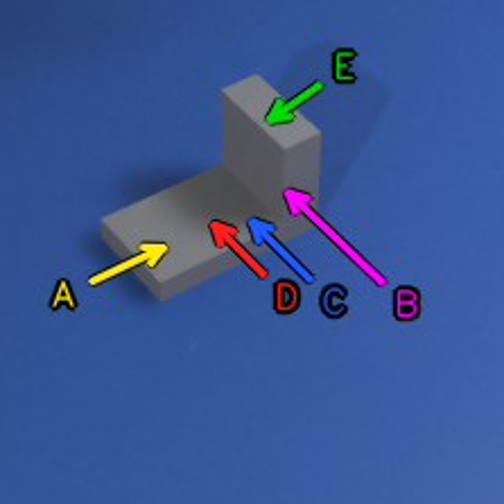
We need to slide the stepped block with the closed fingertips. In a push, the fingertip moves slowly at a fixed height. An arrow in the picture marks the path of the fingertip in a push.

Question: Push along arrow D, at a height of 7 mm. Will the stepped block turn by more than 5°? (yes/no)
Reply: yes
